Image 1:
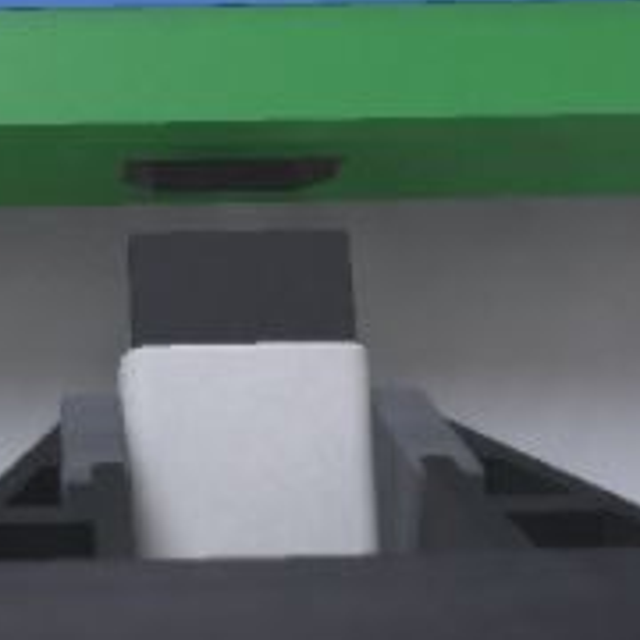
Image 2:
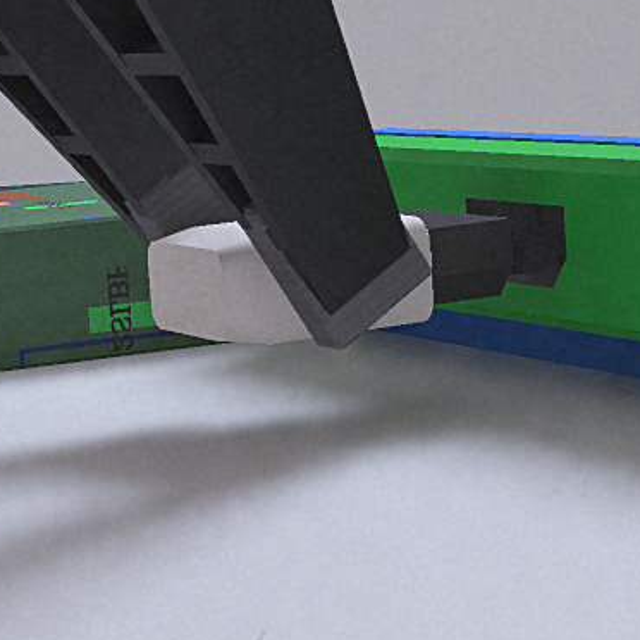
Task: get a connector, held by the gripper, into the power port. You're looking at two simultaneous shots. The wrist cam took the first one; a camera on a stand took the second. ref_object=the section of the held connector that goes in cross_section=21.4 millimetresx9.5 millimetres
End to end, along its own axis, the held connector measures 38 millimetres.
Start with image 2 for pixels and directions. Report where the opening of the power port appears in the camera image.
[515, 242]
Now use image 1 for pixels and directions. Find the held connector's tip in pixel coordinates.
[233, 243]
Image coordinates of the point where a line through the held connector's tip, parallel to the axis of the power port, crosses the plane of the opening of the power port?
[230, 177]
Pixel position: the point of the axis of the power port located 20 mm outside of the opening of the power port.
[240, 367]
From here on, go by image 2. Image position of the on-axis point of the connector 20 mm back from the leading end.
[323, 271]
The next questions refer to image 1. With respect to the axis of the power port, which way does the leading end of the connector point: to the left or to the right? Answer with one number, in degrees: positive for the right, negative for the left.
0
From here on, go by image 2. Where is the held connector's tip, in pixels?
[466, 251]
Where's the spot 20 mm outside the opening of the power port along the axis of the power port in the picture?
[375, 261]
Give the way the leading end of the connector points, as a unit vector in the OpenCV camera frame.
[0.91, -0.12, 0.40]
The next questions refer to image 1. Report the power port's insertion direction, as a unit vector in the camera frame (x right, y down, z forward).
[-0.02, -0.97, 0.23]
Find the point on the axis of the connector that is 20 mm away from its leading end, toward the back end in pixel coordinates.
[243, 439]
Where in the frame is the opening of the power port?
[230, 176]
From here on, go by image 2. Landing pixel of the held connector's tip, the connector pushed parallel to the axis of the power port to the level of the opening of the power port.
[515, 245]
